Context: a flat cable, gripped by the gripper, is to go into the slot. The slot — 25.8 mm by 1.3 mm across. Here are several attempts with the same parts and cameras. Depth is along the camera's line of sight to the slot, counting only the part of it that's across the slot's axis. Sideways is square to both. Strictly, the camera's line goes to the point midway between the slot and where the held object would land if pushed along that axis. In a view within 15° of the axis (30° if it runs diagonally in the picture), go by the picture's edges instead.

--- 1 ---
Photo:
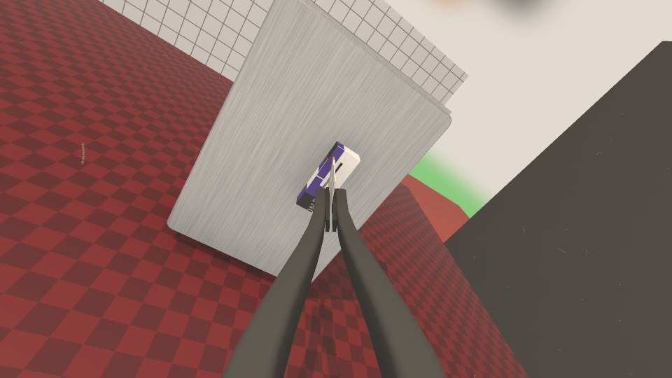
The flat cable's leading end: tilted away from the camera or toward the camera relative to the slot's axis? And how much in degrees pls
0°

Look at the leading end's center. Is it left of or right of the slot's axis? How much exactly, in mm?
Right, 1 mm

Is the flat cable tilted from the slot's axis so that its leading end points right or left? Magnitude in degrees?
0°

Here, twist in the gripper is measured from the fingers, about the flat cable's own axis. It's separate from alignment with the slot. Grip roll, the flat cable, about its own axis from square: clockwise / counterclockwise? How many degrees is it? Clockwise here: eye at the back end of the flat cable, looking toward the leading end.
Clockwise, 7°
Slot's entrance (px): (326,183)

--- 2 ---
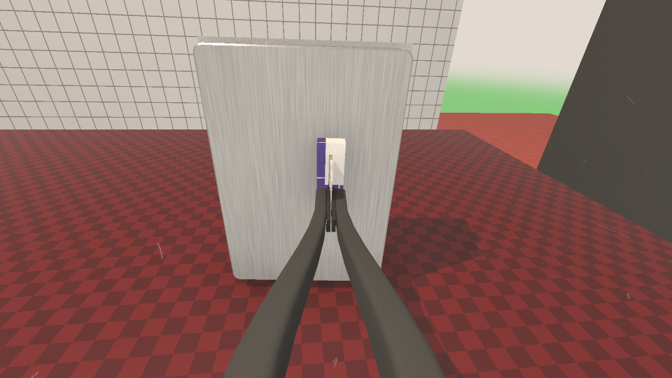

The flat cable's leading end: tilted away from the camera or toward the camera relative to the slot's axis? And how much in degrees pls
0°

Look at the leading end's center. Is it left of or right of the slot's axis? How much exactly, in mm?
0 mm

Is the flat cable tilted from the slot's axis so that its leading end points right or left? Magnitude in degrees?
0°

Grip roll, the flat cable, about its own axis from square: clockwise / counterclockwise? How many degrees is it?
0°
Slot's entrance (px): (330,179)

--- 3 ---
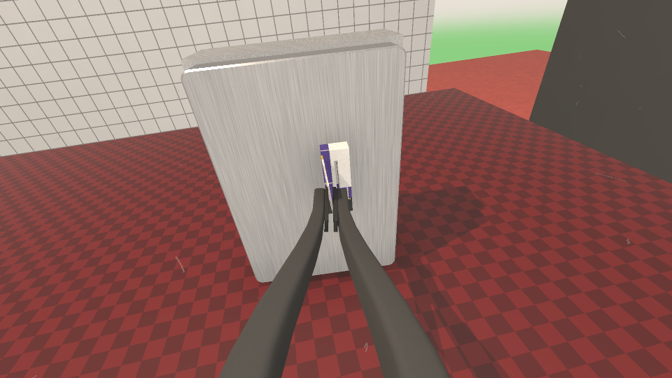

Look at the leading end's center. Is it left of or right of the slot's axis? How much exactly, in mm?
Left, 5 mm

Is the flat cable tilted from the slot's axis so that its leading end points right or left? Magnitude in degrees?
Left, 2°

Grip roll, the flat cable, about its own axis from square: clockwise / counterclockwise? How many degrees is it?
Counterclockwise, 11°
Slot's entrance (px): (337,183)

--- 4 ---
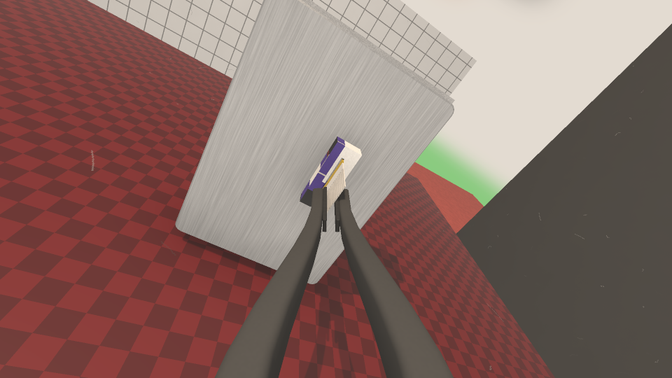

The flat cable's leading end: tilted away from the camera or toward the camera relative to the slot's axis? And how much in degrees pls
0°

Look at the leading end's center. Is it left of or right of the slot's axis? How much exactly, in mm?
0 mm

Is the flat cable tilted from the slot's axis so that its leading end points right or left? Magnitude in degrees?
0°

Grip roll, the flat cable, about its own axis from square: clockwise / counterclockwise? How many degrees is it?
Clockwise, 29°
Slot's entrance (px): (329,179)

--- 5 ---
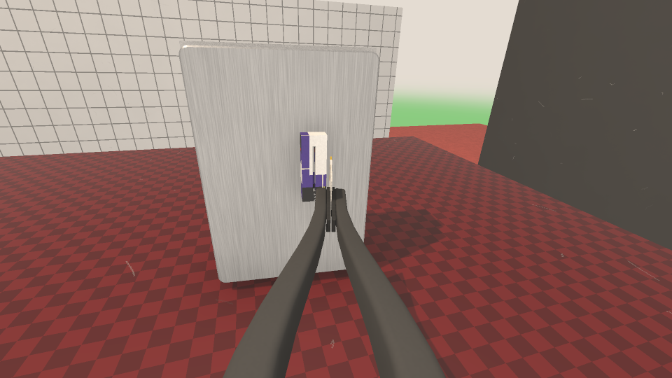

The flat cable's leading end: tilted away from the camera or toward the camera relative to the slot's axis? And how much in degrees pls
0°

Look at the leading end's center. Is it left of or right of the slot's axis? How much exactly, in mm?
Right, 6 mm

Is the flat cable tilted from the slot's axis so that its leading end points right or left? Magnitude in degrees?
Right, 11°

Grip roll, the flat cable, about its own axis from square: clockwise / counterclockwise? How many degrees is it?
0°
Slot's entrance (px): (314,169)

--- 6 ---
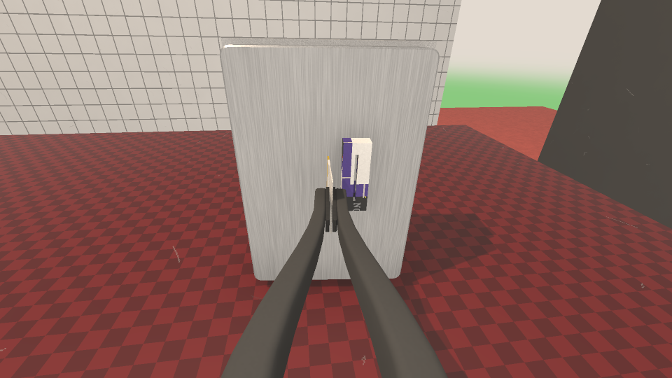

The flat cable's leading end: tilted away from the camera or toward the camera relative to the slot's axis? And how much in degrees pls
Toward, 1°

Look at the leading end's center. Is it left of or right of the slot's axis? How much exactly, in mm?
Left, 14 mm

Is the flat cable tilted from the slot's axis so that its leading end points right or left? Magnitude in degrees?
Left, 2°

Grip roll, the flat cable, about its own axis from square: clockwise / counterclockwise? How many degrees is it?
0°
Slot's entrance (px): (355,179)

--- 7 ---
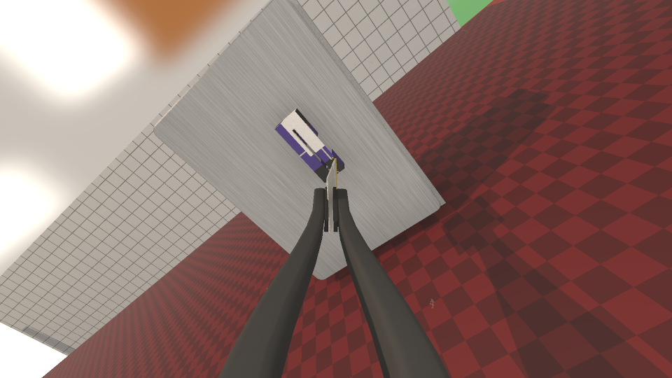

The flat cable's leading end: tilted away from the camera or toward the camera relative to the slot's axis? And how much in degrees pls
Away, 3°

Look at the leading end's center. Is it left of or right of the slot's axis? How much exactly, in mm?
Right, 14 mm

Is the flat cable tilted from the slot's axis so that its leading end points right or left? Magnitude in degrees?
Right, 8°

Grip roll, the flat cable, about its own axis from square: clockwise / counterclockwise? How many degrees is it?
Counterclockwise, 4°
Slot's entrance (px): (310,149)

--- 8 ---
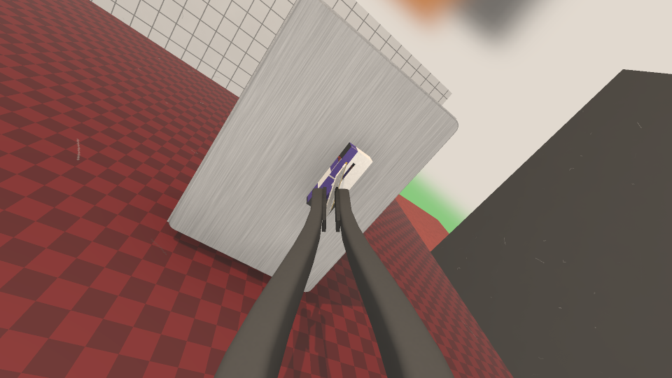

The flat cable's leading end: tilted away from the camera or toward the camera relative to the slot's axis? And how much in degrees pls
Away, 12°

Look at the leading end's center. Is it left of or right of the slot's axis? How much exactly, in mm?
0 mm

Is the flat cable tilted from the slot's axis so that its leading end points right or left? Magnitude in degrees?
Right, 14°

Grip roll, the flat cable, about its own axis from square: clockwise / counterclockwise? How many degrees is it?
Clockwise, 16°
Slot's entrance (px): (338,183)
